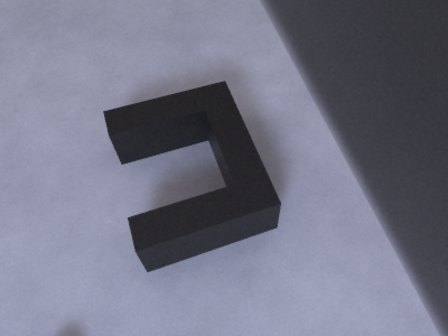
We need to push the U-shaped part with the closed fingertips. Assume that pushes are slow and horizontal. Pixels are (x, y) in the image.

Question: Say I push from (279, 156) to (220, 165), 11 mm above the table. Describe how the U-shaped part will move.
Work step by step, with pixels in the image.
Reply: In the image, it goes mostly left.
The center of mass is at (201, 165). Projected to the push's height, it's at (202, 169).
The push's line passes through the center of mass.
Pushing left, through the center of mass, slides it with almost no turn.
Answer: It slides along with almost no turn.
